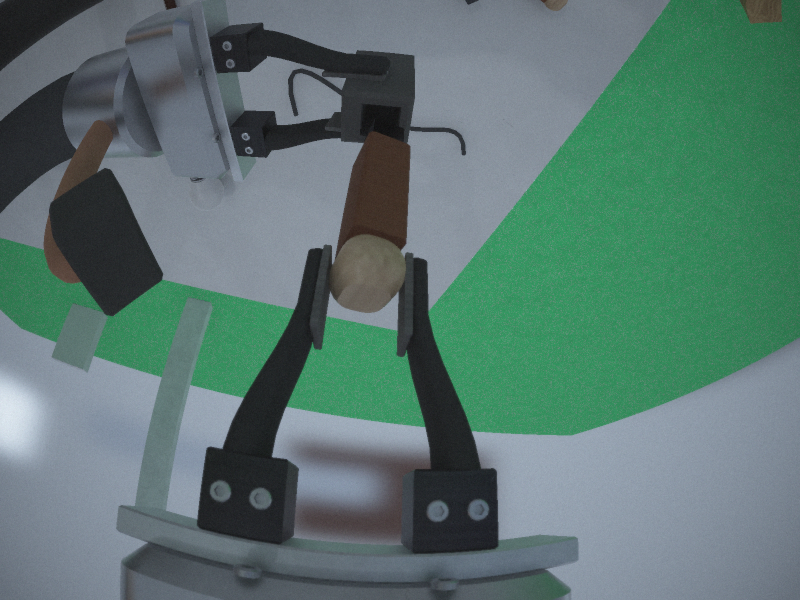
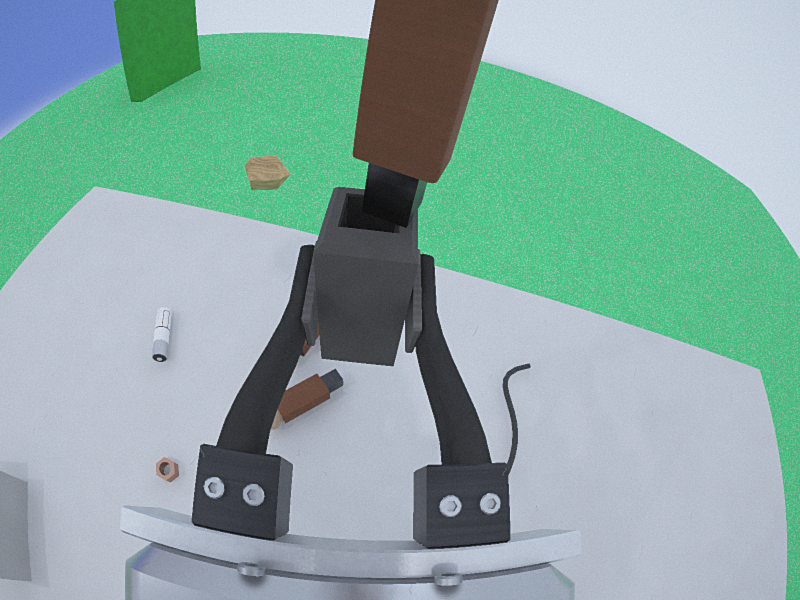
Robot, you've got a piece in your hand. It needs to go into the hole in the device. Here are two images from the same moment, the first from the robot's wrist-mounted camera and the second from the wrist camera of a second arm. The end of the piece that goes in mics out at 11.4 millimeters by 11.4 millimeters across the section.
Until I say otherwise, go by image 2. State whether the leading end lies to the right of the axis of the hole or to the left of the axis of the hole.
Right
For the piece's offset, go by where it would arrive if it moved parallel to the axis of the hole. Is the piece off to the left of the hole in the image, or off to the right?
It's off to the right.
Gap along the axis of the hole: 0 mm
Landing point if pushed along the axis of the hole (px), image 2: (392,209)
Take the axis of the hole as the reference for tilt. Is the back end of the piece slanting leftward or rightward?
It slants rightward.
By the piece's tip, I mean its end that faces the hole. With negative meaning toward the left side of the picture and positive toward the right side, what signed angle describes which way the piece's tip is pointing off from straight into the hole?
-2.7°
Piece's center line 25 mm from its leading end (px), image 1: (378,177)
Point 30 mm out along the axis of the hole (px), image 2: (384,90)
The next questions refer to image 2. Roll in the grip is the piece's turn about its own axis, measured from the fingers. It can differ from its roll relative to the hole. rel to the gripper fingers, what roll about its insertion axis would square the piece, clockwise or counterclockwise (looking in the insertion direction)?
counterclockwise
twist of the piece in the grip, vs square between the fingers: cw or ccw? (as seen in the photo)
cw
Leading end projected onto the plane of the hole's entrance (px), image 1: (384,133)
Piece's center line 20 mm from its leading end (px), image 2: (408,134)
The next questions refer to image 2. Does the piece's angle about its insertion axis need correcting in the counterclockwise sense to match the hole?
Yes.
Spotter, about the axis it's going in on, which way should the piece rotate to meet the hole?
Counterclockwise
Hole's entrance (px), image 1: (379,121)
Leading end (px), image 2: (392,208)
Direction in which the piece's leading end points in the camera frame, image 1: [0.05, -0.88, 0.48]
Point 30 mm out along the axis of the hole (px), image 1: (373,171)
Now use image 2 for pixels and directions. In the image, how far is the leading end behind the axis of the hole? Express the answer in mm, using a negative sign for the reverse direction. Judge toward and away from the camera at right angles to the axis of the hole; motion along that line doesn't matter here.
2
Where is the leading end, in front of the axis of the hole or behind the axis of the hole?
Behind
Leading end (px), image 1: (383,133)
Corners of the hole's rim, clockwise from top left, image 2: (348,194), (399,200), (397,231), (340,225)
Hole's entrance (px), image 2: (371,211)
